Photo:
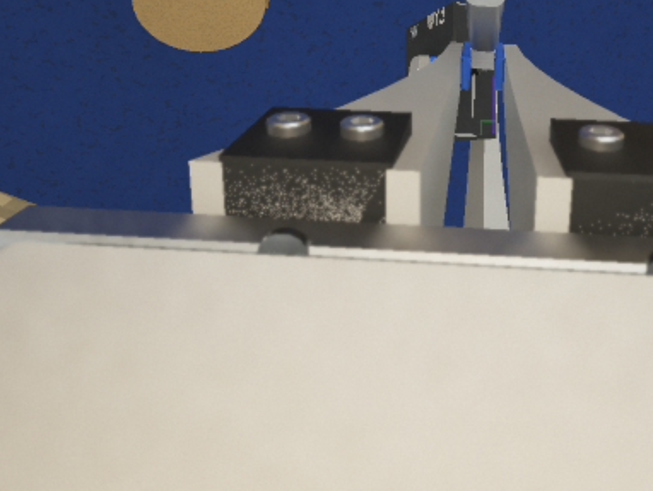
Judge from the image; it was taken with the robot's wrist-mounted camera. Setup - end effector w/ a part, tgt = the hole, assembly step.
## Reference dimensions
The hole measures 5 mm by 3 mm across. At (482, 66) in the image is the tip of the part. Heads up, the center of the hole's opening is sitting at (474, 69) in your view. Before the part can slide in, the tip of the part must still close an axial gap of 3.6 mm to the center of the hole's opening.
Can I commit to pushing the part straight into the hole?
No. Tilt the part's back end 15.4° down in the image and 21.4° away from the camera, pivoting on its tip. Twist it 6.0° counterclockwise, as seen from its back end. Shift the part 1.0 mm toward the camera. Then push it straight in.
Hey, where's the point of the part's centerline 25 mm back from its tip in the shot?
(483, 40)
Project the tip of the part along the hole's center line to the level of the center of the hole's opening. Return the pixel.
(477, 68)
